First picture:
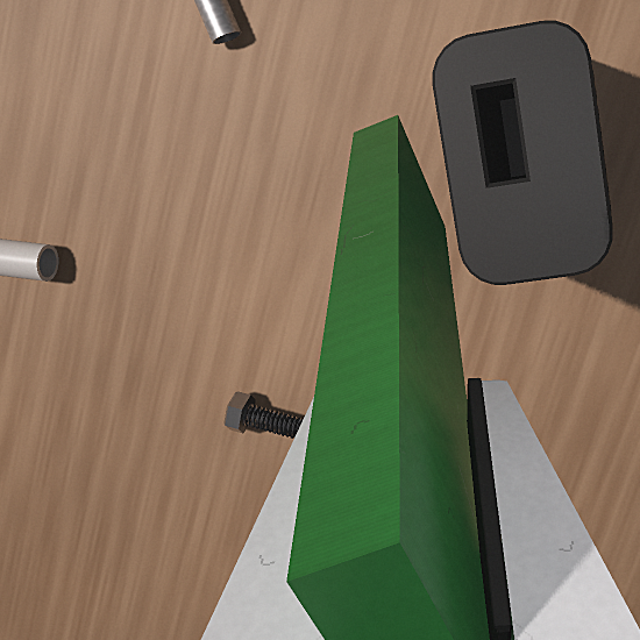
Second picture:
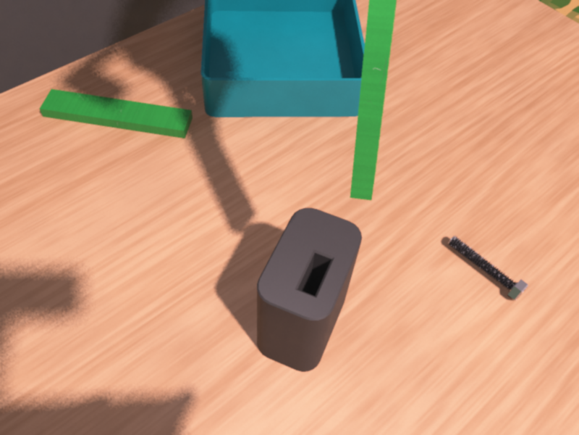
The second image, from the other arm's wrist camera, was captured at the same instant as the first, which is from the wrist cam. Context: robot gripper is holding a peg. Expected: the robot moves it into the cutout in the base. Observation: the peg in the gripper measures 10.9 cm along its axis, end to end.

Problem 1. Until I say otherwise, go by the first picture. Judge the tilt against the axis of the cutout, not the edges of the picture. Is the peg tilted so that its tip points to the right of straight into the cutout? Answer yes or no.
no
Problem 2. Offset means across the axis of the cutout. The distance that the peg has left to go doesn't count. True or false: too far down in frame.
True
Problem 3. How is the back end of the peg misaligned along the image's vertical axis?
Tilted down
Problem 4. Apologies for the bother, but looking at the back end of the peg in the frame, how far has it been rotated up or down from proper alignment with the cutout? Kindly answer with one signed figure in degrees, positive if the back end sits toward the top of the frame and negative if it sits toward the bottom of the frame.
-17°
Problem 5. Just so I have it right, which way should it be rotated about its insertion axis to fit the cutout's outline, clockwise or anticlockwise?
Clockwise
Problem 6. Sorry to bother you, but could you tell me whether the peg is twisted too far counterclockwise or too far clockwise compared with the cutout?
Counterclockwise
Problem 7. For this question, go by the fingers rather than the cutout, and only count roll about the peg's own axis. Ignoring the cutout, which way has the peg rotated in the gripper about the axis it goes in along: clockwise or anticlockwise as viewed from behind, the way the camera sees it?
anticlockwise
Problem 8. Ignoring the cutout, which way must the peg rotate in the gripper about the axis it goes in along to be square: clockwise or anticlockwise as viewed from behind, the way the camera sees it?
clockwise
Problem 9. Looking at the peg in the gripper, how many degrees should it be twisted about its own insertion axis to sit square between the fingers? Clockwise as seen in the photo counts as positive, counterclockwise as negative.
21°
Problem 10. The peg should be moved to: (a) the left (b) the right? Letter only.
b
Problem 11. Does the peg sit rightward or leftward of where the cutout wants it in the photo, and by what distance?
Leftward, 10.2 mm
